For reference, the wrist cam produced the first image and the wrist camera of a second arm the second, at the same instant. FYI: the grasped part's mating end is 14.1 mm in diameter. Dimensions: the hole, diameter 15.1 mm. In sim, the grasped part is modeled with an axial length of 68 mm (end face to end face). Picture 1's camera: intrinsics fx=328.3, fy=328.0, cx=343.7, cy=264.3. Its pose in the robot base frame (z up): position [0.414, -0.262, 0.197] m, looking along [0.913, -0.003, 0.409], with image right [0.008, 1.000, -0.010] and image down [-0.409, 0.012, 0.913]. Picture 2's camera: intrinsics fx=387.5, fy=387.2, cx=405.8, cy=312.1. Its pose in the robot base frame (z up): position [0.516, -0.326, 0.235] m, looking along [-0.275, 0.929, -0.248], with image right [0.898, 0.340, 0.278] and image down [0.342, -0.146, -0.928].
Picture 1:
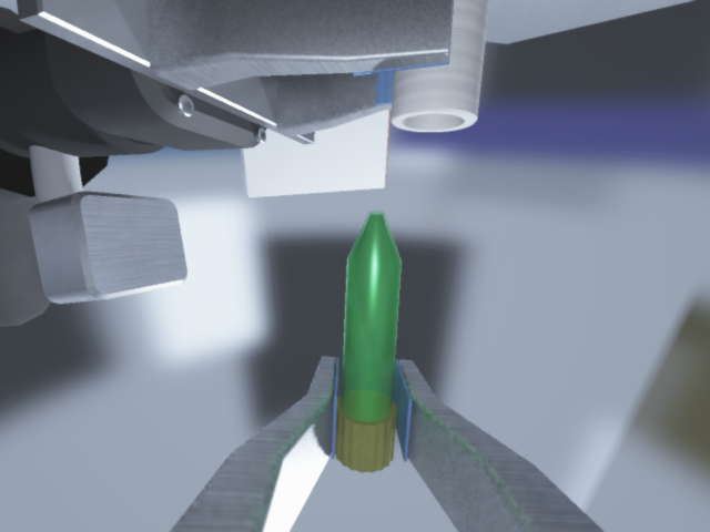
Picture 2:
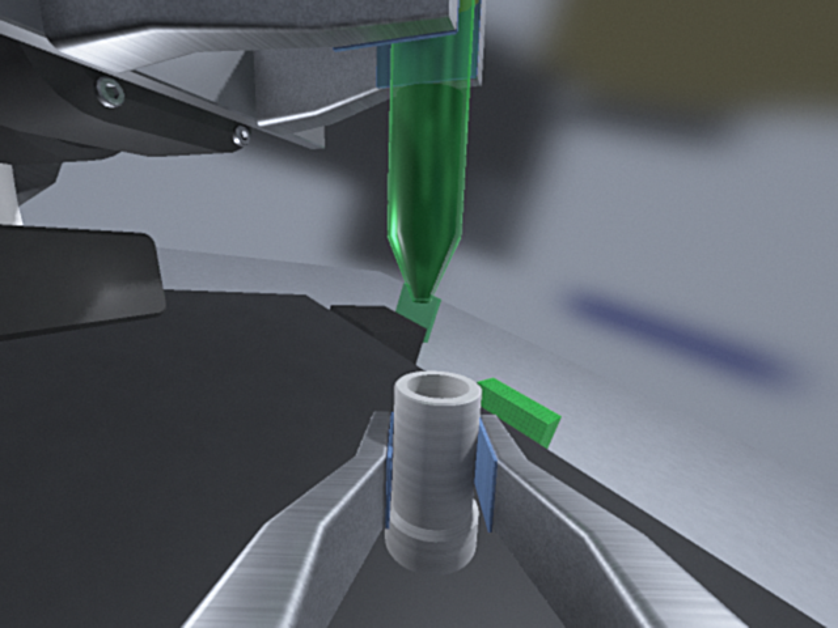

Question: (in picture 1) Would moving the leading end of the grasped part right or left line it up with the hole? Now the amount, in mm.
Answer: 12.2 mm right
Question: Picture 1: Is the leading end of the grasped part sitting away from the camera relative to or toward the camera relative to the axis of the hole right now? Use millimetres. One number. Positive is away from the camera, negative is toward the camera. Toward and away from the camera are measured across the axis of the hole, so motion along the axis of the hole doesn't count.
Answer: -3.1
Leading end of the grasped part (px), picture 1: (376, 211)
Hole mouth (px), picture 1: (432, 122)
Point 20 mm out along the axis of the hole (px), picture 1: (425, 204)
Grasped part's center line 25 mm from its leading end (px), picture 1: (371, 305)
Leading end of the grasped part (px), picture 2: (421, 301)
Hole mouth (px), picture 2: (437, 385)
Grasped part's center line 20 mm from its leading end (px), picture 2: (425, 197)
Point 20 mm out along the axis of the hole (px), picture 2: (442, 303)
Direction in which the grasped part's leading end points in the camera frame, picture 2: [-0.03, 0.98, 0.20]
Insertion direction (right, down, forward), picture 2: [-0.03, 0.98, 0.20]
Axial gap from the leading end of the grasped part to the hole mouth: 22.2 mm
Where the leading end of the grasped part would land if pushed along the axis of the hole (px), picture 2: (417, 405)
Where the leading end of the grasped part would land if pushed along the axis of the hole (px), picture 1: (382, 119)
